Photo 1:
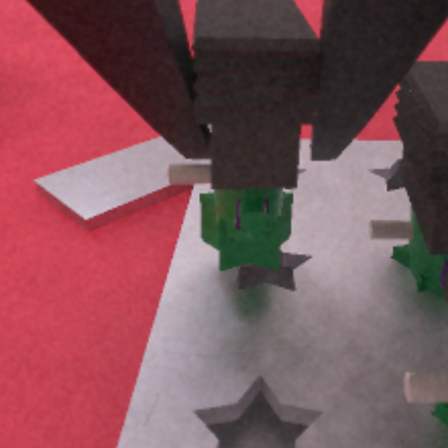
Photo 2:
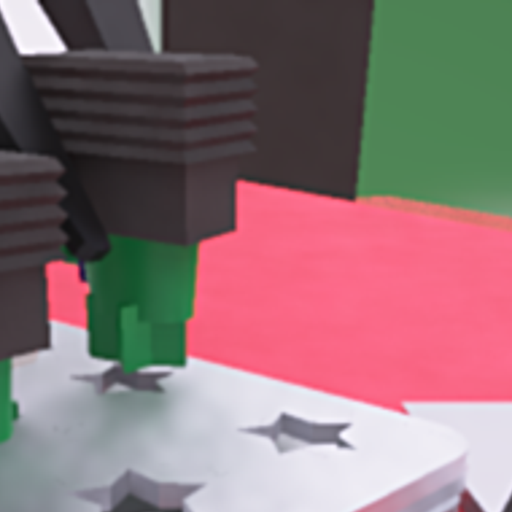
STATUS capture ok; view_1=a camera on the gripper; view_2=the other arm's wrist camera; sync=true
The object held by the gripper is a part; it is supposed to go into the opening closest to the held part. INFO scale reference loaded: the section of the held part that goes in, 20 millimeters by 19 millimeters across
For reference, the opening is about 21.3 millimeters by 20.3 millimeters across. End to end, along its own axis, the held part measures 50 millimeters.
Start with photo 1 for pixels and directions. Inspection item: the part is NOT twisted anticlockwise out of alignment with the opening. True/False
False
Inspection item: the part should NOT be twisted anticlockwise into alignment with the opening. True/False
True
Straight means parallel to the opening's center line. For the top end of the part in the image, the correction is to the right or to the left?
left
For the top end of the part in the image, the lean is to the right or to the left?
right
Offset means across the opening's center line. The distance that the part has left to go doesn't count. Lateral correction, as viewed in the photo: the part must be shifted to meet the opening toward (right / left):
Right
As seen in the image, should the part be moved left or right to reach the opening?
Right
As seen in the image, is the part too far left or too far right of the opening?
Too far left
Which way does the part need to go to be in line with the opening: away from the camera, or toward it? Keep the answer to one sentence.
It needs to go toward the camera.
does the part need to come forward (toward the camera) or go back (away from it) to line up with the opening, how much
forward, 1 mm
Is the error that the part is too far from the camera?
Yes
